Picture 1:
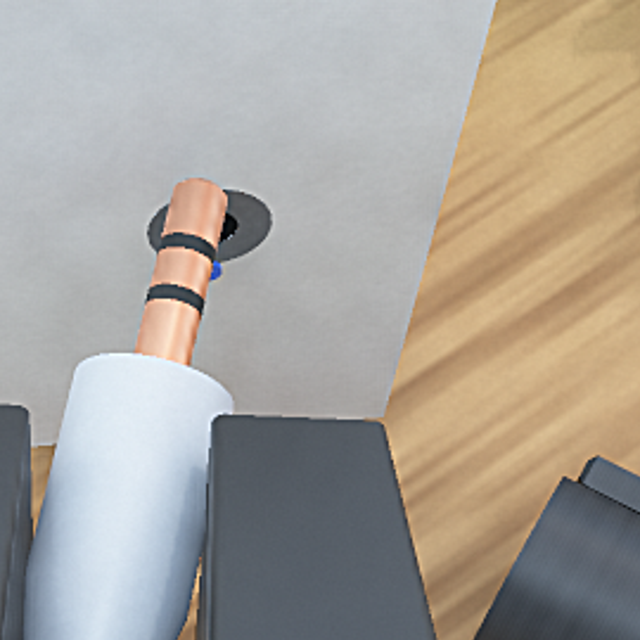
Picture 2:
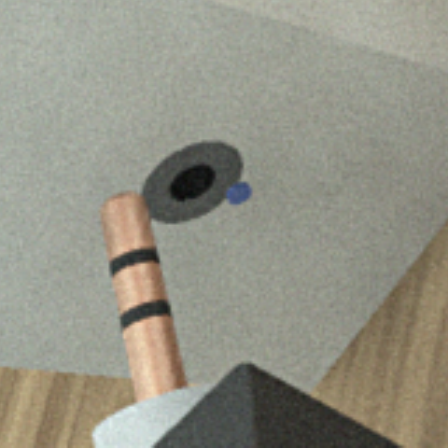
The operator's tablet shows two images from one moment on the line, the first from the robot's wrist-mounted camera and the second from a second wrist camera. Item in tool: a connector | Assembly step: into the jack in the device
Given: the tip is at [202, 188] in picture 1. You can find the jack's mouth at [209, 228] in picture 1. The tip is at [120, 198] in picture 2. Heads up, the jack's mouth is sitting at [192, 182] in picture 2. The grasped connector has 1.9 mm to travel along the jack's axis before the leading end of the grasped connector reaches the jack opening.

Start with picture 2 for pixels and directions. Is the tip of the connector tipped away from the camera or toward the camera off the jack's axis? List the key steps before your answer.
If it were straight, the connector would be seen about 53° from end-on
It's seen about 71° from end-on
Its rear end leans 71 - 53 = 18° away from the camera, so its tip points toward the camera
Answer: Toward
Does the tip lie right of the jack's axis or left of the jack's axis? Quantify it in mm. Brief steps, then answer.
Tip at [120, 198], jack at [192, 182]
Gap along the axis ≈ 1.9 mm
Pushed straight in, it lands at [112, 177]
Its miss has a component of 71.9 px left
Scale that way ≈ 13.63 px/mm
Offset = 71.9 / 13.63 = 5.3 mm
Answer: Left, 5.3 mm
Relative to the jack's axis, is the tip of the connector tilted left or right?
Right
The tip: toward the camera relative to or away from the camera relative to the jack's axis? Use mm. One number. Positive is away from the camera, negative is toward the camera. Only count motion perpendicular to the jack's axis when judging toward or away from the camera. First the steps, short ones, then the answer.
Picture 2: tip at [120, 198], jack at [192, 182]
Picture 1: tip at [202, 188], jack at [209, 228]
Let g be the gap along the axis, d the offset away from picture 2's camera, and s the offset to the right in picture 2
s ≈ -5.3 mm
In picture 2 it looks -1.3 mm out along the axis: 0.81 g + 0.59 d + 0.02 s = -1.3
In picture 1 it looks -0.1 mm across the axis (right is positive): -0.73 d + 0.68 s = -0.1
Solving: g = 2.0 mm, d = -4.8 mm
Answer: -4.8
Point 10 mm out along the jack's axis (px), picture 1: [227, 356]
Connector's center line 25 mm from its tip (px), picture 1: [114, 561]
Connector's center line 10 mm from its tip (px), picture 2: [152, 346]
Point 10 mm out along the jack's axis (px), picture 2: [241, 295]
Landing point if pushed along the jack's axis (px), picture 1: [198, 163]
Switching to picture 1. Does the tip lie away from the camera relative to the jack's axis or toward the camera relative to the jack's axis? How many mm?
Toward, 7.1 mm
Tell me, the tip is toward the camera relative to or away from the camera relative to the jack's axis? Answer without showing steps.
Toward
